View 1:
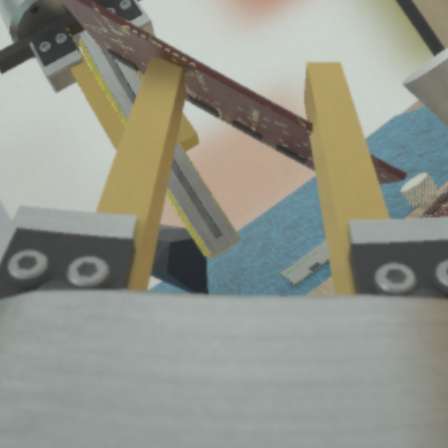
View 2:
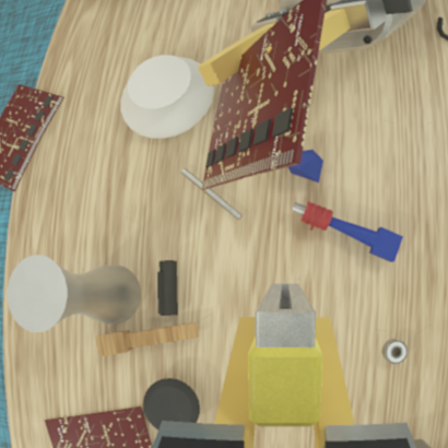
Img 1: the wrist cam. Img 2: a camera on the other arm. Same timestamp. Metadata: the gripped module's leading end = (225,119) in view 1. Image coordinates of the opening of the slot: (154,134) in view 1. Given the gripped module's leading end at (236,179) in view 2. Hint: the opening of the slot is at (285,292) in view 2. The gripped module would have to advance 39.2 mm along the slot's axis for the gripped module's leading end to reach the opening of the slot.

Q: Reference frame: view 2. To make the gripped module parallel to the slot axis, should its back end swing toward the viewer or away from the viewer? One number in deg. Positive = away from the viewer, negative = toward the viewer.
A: 2
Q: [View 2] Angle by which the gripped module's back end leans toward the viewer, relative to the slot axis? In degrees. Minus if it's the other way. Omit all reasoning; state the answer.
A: 2
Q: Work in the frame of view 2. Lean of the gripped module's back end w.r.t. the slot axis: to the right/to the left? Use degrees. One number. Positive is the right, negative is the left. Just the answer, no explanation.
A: 8
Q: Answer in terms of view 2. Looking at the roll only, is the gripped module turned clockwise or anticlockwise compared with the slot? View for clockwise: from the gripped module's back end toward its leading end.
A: anticlockwise
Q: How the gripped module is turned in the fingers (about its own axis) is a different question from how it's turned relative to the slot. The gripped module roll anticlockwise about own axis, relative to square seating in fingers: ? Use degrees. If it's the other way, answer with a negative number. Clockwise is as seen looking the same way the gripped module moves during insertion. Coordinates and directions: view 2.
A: -28
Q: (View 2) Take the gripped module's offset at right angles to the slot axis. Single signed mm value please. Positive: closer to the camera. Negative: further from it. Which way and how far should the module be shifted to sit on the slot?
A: 14.5
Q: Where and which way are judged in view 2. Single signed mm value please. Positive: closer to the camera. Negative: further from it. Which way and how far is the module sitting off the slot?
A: -14.5
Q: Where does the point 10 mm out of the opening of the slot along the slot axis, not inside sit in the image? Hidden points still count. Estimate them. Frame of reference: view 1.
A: (154,129)
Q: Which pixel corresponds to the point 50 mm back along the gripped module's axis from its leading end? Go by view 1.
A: (219,86)
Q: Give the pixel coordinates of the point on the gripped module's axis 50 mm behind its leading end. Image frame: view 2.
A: (259,57)
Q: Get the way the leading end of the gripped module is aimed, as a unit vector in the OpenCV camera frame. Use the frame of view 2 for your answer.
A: [-0.15, 0.98, 0.14]
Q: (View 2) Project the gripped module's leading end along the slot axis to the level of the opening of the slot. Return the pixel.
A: (235,288)
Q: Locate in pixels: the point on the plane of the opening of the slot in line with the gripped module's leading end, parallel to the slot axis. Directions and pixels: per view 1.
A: (213,141)
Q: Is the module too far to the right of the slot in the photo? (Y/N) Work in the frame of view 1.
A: Y
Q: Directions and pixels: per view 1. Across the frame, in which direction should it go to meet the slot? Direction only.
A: left
